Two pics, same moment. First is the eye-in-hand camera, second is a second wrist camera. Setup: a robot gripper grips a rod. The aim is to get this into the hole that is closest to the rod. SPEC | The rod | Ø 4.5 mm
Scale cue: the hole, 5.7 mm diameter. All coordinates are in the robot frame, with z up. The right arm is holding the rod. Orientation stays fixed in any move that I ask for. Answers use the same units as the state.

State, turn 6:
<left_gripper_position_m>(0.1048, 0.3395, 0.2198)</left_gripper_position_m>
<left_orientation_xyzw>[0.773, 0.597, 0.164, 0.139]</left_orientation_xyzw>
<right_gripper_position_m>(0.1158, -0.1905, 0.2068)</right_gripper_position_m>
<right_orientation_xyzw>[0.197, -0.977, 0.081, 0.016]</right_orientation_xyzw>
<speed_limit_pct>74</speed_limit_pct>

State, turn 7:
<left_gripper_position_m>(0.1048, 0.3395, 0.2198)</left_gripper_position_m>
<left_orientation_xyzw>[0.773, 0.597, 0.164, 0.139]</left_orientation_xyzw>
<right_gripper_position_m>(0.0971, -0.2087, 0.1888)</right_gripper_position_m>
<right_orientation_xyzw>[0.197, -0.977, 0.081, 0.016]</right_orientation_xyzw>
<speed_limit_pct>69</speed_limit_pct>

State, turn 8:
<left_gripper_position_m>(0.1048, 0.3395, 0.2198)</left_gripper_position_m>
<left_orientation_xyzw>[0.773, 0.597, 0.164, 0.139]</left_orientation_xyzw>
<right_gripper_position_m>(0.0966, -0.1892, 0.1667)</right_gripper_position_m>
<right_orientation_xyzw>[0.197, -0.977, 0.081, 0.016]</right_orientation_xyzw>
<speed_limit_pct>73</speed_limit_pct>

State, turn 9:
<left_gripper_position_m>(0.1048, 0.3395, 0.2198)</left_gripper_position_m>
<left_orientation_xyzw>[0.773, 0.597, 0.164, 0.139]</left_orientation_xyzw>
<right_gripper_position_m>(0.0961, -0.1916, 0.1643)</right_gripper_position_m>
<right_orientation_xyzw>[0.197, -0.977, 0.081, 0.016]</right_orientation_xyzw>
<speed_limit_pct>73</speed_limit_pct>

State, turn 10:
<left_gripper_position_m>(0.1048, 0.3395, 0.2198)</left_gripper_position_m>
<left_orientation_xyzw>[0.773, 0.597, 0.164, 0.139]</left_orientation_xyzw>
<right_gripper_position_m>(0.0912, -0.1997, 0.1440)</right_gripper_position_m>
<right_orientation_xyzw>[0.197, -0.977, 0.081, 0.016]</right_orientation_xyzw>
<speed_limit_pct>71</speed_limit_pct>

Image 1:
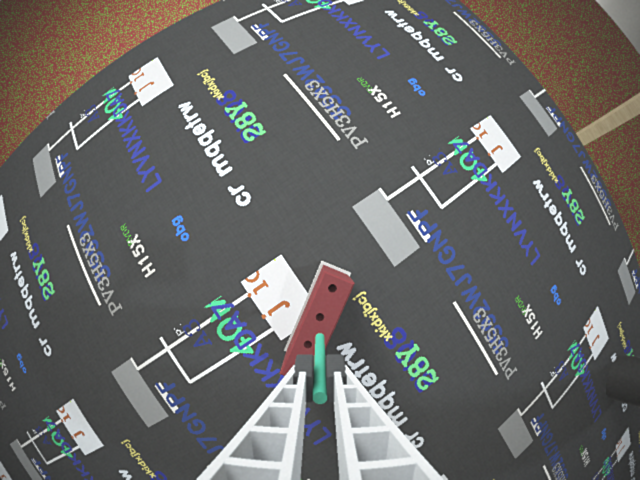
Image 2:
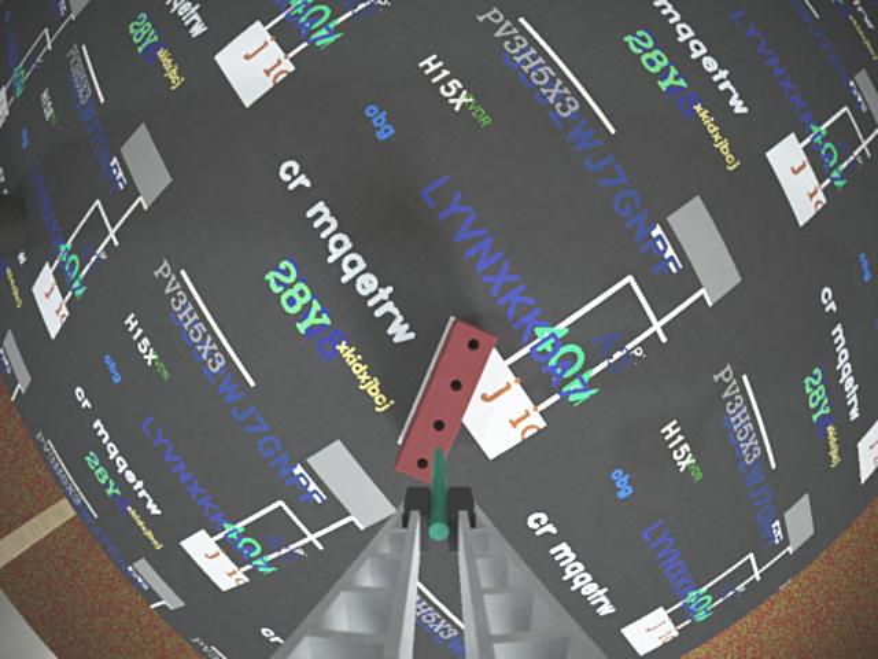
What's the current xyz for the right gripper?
(0.0912, -0.1997, 0.1440)
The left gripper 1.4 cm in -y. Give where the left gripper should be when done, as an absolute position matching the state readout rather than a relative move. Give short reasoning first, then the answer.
Now at (0.1048, 0.3395, 0.2198)
Move by (0.0000, -0.0140, 0.0000)
x: 0.1048 + 0.0000 = 0.1048
y: 0.3395 - 0.0140 = 0.3255
z: 0.2198 + 0.0000 = 0.2198
=> (0.1048, 0.3255, 0.2198)
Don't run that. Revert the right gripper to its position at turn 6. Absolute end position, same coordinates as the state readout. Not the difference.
(0.1158, -0.1905, 0.2068)
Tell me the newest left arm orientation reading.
[0.773, 0.597, 0.164, 0.139]
